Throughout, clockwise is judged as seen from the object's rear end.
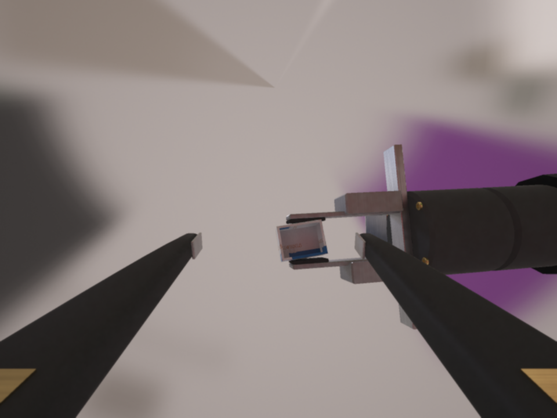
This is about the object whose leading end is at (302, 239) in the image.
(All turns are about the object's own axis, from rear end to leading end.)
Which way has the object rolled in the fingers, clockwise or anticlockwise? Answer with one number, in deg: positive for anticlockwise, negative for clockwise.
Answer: -5
